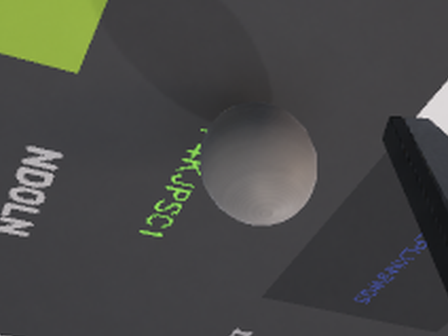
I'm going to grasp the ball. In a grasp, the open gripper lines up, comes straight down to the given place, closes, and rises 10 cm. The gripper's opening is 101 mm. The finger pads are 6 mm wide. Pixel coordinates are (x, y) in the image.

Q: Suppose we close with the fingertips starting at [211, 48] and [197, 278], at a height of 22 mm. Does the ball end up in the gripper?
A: No
